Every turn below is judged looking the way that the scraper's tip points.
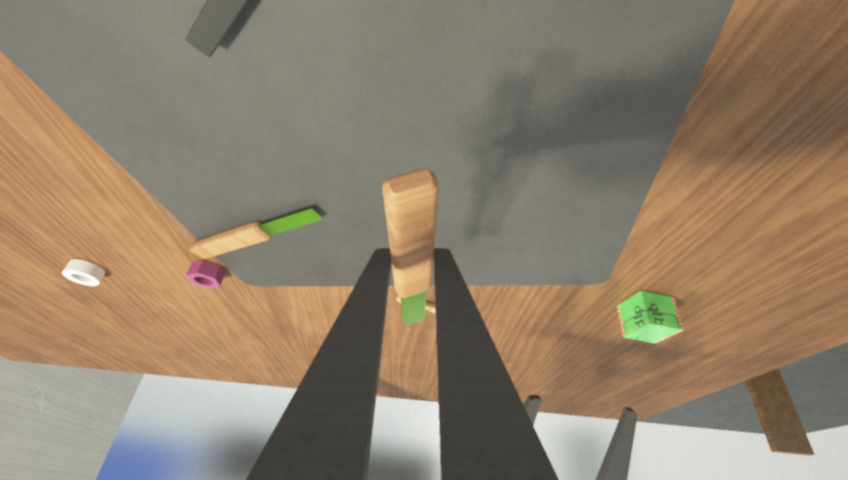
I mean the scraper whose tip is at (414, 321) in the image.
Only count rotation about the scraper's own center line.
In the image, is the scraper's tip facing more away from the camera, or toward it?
Away
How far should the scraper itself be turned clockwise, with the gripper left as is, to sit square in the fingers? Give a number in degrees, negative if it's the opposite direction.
20
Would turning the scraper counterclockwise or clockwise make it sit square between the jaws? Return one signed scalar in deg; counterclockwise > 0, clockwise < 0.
-20
